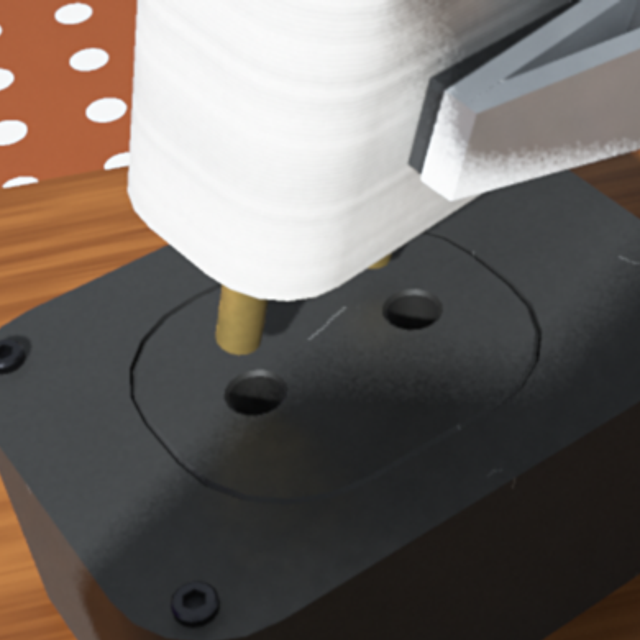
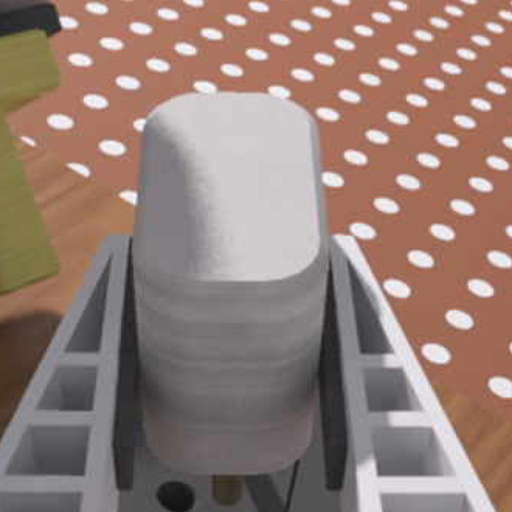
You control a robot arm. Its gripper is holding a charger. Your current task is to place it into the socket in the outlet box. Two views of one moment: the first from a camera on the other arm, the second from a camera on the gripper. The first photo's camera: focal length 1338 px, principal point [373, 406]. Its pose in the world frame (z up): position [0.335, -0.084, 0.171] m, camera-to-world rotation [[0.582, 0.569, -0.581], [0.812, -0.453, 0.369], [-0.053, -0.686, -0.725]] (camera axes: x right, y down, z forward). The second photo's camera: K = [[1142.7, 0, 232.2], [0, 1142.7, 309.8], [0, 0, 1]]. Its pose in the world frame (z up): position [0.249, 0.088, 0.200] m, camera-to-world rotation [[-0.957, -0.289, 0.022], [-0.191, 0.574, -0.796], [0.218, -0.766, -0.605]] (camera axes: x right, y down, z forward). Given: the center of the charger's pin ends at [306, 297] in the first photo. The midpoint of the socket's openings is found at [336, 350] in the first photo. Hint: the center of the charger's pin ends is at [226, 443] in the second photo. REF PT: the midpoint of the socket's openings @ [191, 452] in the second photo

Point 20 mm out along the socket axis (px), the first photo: [319, 188]
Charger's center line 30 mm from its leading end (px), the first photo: [357, 44]
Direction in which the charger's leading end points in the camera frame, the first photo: [-0.18, 0.64, 0.75]
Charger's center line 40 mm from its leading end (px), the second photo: [229, 241]
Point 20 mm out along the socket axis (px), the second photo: [219, 353]
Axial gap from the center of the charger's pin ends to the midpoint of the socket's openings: 3.9 mm
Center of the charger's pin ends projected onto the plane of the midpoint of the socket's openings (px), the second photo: [221, 461]
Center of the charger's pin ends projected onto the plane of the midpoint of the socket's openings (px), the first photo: [309, 325]

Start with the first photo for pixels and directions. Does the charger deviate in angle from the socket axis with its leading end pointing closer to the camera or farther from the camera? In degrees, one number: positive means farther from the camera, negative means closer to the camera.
4

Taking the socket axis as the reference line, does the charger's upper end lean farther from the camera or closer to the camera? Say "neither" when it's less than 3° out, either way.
Closer

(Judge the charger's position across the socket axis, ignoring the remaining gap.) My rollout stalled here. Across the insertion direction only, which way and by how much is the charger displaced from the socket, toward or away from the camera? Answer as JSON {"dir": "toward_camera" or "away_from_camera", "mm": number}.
{"dir": "away_from_camera", "mm": 4.0}

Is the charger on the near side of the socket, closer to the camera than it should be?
No

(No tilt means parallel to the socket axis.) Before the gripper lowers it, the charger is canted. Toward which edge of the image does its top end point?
Right

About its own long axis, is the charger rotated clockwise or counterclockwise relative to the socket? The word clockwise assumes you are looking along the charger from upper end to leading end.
Counterclockwise

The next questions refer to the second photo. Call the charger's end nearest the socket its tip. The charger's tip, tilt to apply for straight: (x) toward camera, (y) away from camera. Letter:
x
